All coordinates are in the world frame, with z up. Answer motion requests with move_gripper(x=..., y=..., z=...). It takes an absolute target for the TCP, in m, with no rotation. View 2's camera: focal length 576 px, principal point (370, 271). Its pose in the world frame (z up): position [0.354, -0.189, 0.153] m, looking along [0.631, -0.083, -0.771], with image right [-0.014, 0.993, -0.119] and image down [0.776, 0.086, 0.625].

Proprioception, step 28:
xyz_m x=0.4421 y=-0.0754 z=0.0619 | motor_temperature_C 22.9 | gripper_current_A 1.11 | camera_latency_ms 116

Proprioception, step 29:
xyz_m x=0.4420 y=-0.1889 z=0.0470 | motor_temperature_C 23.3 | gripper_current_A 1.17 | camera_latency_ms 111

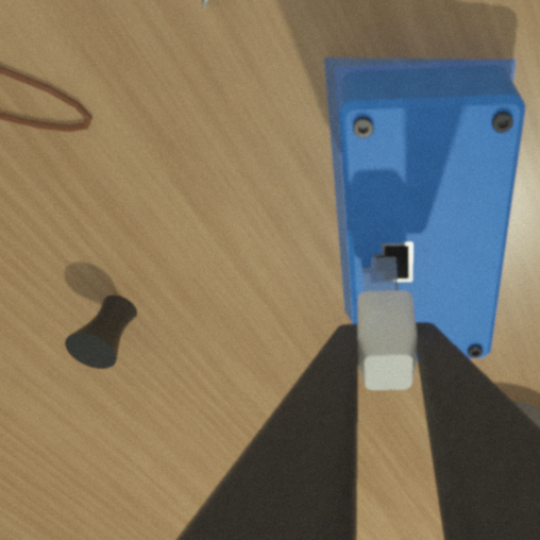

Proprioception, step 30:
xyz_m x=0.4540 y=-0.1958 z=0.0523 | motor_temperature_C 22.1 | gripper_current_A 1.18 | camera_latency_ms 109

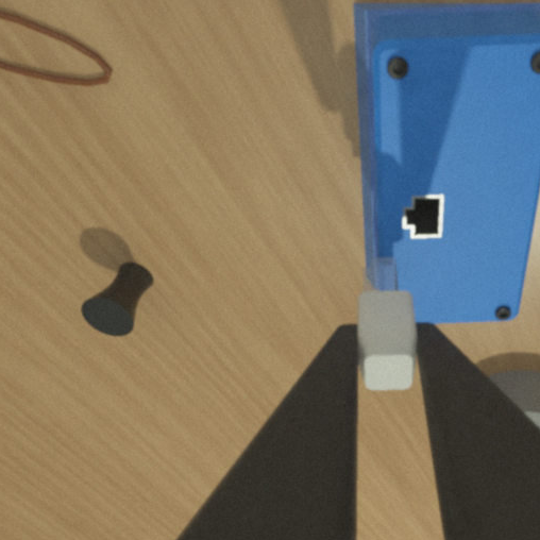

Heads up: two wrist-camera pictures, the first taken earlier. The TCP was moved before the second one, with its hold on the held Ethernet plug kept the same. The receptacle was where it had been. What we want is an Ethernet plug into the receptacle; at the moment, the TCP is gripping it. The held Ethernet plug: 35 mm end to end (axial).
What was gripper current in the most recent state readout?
1.18 A

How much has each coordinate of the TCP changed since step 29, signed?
x=0.0120 y=-0.0069 z=0.0053

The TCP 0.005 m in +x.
move_gripper(x=0.4590, y=-0.1958, z=0.0523)
